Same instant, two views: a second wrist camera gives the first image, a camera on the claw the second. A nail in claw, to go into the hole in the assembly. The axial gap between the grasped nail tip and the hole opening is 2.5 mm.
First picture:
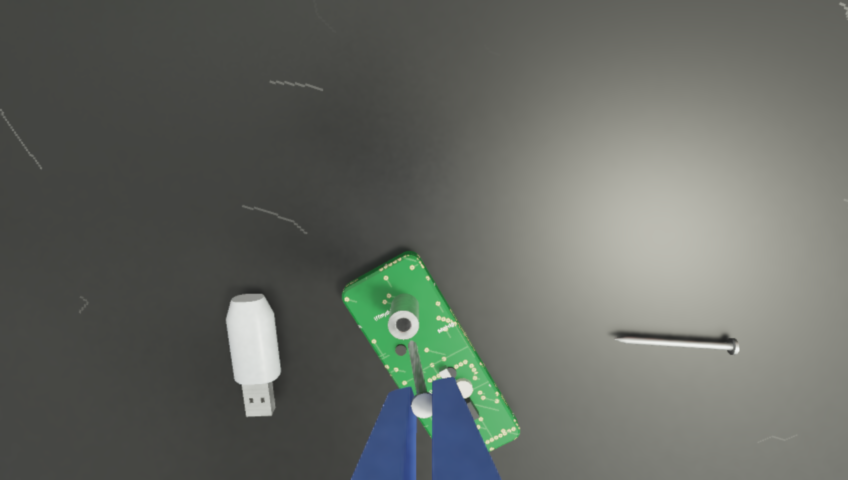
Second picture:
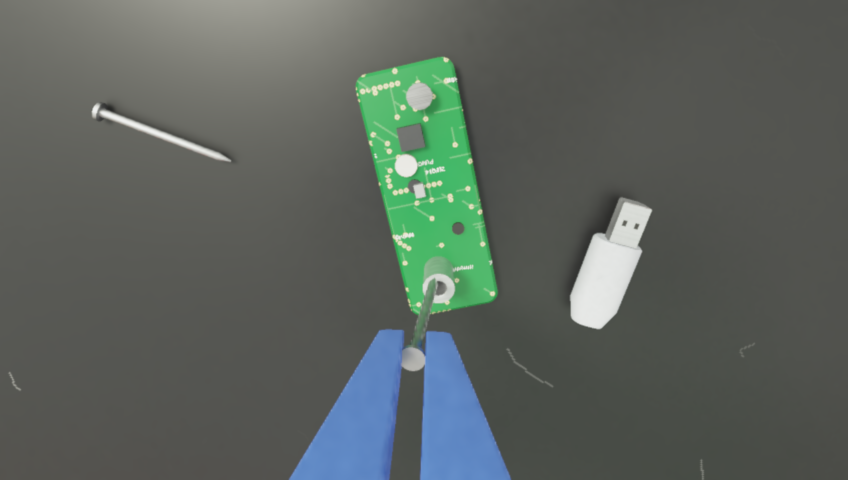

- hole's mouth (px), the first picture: [403, 325]
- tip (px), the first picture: [411, 340]
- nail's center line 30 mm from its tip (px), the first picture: [421, 388]
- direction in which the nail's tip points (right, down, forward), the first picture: [-0.09, -0.17, 0.98]
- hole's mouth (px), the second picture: [438, 288]
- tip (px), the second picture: [434, 278]
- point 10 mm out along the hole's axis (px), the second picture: [438, 304]
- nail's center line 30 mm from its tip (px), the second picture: [418, 337]
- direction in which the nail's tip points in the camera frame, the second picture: [0.14, -0.35, 0.93]
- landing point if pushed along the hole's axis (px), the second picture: [434, 274]
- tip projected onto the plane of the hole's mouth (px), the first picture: [411, 337]

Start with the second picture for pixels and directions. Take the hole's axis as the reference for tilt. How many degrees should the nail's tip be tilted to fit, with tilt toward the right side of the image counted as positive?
-6.6°

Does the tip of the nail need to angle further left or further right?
Further left

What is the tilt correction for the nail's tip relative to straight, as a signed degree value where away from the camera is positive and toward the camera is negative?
+2.8°

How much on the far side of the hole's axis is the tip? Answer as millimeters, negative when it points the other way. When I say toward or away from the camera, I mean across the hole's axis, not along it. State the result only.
-4.1

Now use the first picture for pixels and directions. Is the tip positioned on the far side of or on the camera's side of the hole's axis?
far side

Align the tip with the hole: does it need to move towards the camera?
yes

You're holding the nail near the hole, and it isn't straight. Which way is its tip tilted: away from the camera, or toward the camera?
away

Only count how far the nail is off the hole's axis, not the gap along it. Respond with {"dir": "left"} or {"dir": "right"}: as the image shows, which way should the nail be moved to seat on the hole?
{"dir": "left"}

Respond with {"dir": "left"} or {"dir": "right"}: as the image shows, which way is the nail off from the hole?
{"dir": "right"}
